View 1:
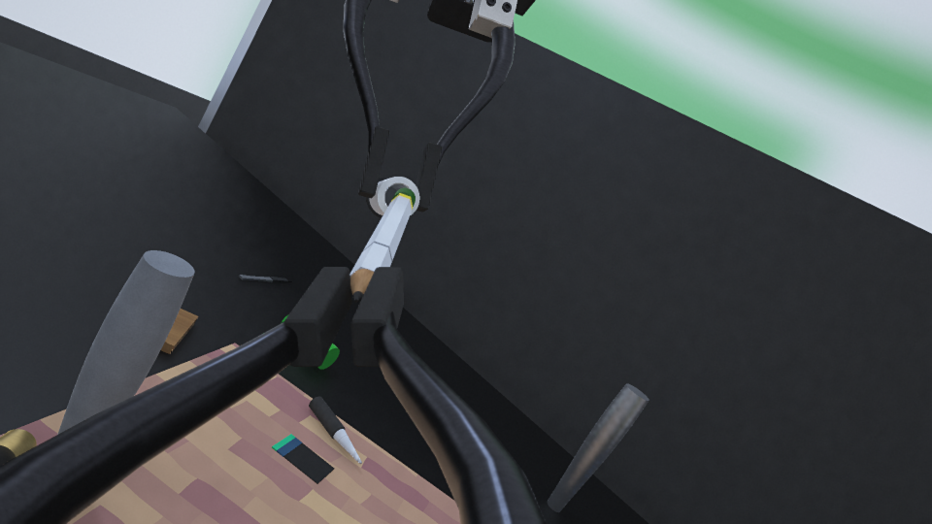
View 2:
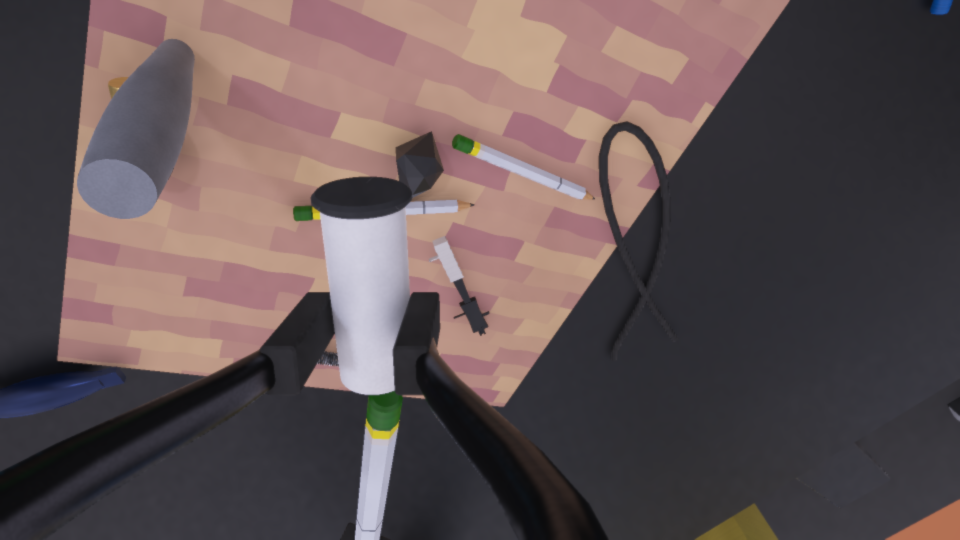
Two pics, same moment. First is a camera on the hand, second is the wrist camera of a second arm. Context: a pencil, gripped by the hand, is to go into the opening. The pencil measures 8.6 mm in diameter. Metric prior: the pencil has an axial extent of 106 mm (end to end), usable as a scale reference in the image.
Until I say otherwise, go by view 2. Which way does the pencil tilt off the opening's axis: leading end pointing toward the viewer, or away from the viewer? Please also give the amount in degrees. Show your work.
Leading end at (385, 395)
50 mm back along its center line: (373, 487)
If it were straight, that would be at (397, 532)
The difference has a component of 42.2 px away from the viewer
At about 2.72 px/mm, that's 42.2 / 2.72 = 15.5 mm
Its tail end leans asin(15.5 / 50) = 18° that way, so its leading end points toward the viewer
=> 18° toward
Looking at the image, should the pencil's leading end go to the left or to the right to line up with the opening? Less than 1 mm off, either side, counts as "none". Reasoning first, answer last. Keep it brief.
Leading end at (385, 395), opening at (377, 371)
Gap along the axis ≈ 7.1 mm
Pushed straight in, it lands at (384, 372)
Its miss has a component of 6.5 px to the right
Scale that way ≈ 4.18 px/mm
Offset = 6.5 / 4.18 = 1.6 mm
=> left
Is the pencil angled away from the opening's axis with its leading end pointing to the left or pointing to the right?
right
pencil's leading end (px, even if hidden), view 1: (405, 197)
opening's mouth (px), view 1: (398, 197)
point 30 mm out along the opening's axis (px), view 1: (409, 197)
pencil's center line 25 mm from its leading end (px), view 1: (398, 212)
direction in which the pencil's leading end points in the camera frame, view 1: [0.00, -0.33, 0.94]
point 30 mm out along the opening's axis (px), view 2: (385, 462)
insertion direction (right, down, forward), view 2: [0.01, -0.89, -0.45]
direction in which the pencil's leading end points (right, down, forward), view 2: [0.19, -0.71, -0.68]
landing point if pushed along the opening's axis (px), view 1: (402, 197)
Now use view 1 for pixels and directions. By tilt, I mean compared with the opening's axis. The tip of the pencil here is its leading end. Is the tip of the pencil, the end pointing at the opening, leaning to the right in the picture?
Yes
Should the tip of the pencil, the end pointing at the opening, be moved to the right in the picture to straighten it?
No
